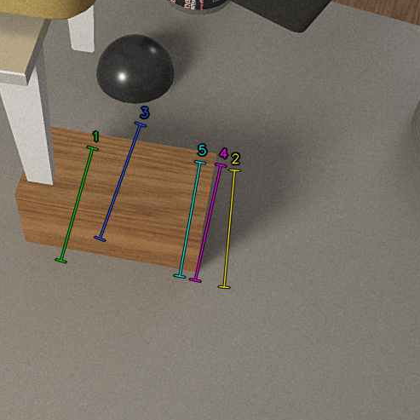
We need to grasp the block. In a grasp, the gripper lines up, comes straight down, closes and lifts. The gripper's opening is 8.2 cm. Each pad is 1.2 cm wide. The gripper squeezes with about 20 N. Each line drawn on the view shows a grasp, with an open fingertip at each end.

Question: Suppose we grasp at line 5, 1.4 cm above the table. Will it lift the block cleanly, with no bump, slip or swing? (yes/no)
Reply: yes
